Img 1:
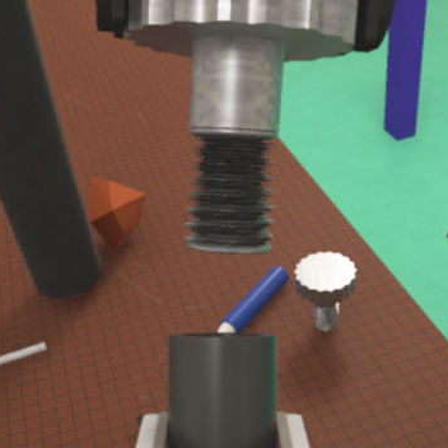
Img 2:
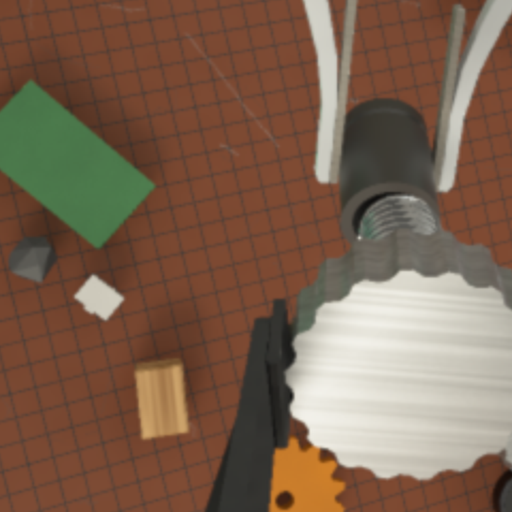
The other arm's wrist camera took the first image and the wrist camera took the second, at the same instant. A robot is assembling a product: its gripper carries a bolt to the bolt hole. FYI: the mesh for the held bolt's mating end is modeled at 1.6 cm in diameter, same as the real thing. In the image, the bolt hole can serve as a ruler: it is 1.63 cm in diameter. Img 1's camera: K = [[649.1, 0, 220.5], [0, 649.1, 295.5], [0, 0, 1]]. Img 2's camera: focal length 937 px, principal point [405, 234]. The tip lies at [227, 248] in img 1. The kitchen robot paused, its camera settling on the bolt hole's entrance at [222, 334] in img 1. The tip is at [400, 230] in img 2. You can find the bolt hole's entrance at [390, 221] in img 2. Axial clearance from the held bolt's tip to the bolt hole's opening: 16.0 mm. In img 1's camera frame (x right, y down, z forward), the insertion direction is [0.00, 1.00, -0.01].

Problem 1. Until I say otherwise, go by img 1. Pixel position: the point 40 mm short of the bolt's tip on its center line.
[240, 9]
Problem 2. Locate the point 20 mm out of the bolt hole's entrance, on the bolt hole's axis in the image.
[222, 233]
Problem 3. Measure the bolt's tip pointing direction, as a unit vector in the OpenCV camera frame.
[-0.05, 0.98, 0.21]
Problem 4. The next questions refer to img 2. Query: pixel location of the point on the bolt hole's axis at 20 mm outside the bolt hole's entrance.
[397, 288]
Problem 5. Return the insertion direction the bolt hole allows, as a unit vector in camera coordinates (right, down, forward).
[-0.07, -0.67, 0.74]
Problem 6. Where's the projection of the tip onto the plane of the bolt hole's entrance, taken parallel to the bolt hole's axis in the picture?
[394, 178]
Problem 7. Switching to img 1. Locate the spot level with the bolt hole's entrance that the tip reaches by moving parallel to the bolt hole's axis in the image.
[227, 337]
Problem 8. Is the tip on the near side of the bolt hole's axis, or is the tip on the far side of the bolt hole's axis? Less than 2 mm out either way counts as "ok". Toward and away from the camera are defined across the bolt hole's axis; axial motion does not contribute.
near side
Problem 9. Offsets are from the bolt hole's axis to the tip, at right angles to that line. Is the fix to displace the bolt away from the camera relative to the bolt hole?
Yes
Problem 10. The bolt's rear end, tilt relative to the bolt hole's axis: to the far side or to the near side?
near side
